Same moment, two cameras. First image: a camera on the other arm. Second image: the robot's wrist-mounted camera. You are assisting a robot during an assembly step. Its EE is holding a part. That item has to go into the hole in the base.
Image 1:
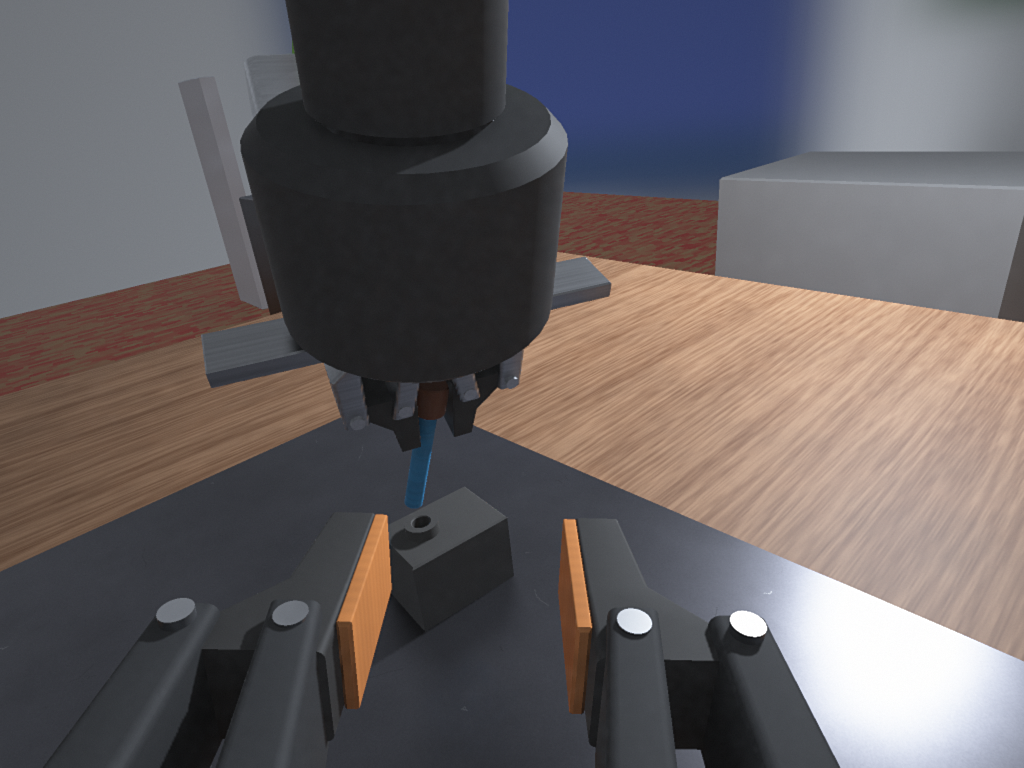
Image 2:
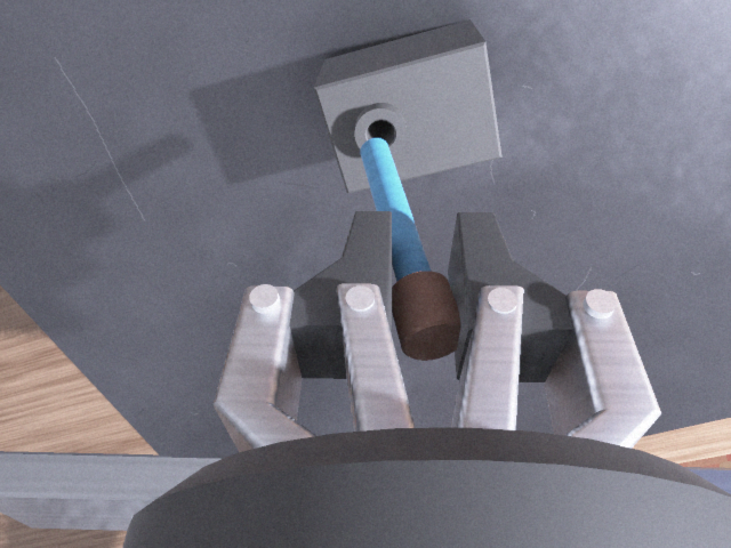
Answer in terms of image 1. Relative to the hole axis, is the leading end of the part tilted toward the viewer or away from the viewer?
Away

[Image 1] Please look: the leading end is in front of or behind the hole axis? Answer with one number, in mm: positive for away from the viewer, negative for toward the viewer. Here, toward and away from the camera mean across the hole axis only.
-0.6
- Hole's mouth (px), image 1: (420, 521)
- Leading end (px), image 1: (413, 502)
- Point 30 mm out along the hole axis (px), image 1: (408, 456)
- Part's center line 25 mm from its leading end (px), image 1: (421, 453)
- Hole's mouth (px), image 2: (380, 134)
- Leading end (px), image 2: (374, 150)
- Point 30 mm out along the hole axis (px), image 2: (379, 183)
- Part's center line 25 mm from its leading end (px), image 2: (396, 219)
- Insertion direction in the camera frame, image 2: [0.03, -0.56, 0.83]
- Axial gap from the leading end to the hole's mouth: 10.2 mm
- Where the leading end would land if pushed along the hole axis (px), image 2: (375, 135)
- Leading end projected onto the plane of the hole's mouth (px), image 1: (417, 523)
